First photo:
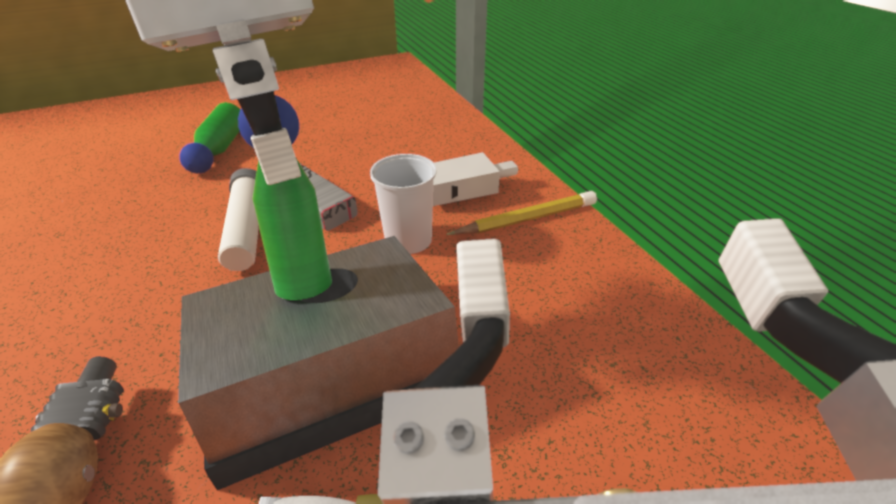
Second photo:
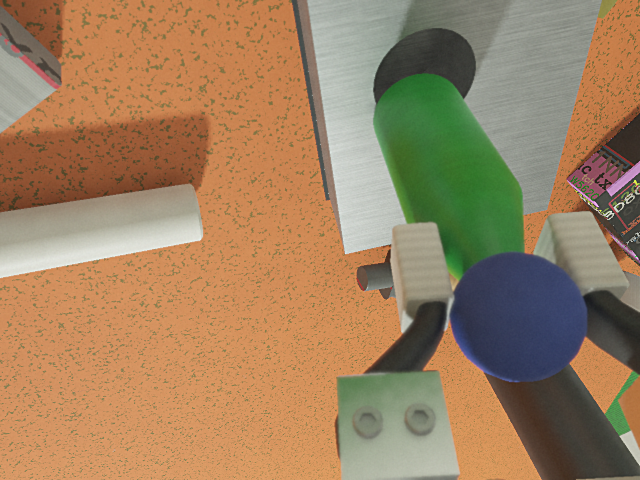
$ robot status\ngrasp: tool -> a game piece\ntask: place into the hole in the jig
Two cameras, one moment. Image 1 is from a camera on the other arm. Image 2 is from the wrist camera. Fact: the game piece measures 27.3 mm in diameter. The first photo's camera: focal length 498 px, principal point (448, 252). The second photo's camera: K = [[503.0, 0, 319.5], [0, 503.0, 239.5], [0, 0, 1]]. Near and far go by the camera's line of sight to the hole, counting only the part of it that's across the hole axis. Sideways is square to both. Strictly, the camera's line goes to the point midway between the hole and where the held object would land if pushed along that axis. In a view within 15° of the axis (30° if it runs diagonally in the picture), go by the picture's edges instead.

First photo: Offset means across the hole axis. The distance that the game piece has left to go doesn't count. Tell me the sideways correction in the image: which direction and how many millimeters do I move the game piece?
Right, 11 mm

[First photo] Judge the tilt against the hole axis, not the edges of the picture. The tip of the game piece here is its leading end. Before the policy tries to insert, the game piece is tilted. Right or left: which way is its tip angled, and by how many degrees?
Left, 3 degrees

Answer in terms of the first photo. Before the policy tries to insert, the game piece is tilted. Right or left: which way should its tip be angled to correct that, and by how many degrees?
Right, 3 degrees

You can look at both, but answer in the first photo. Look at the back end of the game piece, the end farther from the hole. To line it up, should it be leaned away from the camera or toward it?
Toward it
